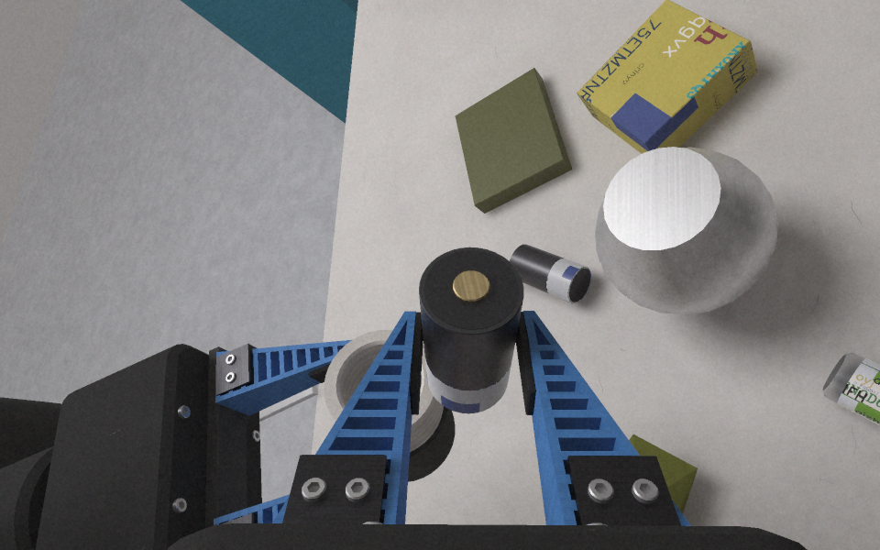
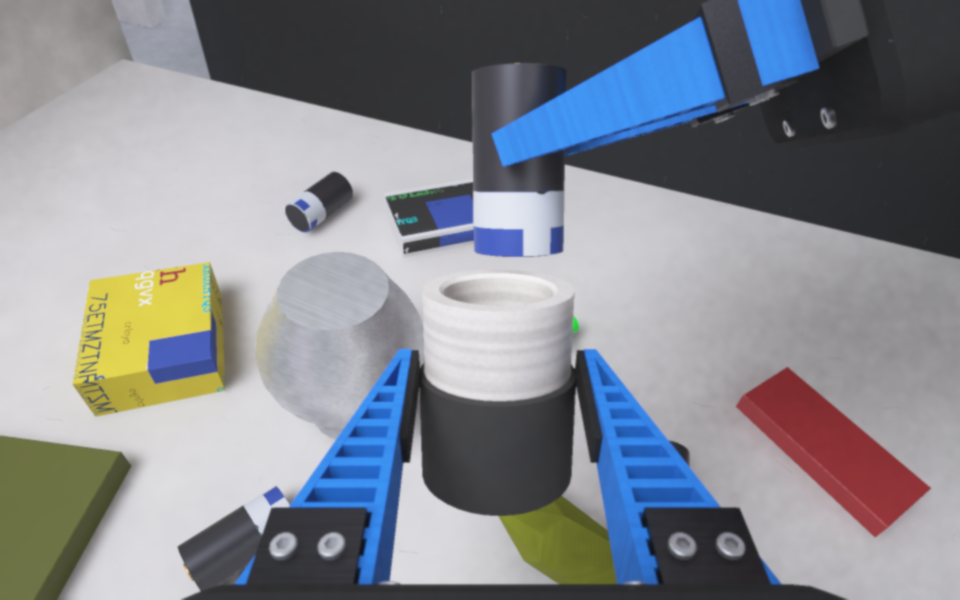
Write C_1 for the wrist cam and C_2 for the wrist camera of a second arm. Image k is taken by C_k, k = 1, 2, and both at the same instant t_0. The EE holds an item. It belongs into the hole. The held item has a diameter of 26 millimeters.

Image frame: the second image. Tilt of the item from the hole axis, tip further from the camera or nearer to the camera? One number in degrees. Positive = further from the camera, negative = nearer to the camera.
-5
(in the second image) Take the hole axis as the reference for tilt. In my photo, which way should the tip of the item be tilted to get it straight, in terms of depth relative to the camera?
Away from the camera
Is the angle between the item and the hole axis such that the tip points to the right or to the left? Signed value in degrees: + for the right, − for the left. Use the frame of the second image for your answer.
+1
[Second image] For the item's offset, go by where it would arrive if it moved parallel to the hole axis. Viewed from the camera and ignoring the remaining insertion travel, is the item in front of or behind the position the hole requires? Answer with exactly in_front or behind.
behind
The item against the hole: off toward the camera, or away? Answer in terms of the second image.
away
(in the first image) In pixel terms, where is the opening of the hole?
(379, 380)
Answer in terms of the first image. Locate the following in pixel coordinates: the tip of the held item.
(467, 375)
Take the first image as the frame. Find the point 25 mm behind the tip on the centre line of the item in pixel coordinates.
(469, 337)
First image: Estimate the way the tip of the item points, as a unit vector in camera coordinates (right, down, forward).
[0.02, 0.58, 0.82]
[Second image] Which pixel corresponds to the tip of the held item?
(518, 251)
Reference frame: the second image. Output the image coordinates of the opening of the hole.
(498, 288)
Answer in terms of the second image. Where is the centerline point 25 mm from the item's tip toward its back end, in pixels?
(518, 163)
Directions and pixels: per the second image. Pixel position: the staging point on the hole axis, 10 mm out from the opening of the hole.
(498, 248)
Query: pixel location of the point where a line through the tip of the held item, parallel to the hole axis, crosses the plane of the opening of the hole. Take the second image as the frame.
(518, 261)
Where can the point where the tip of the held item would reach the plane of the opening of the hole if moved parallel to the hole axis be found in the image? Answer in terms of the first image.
(468, 378)
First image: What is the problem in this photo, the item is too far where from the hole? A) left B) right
B
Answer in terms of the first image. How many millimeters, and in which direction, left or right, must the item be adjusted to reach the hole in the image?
27 mm, left
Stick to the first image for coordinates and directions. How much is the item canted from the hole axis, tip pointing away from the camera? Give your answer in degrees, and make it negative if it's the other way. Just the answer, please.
0
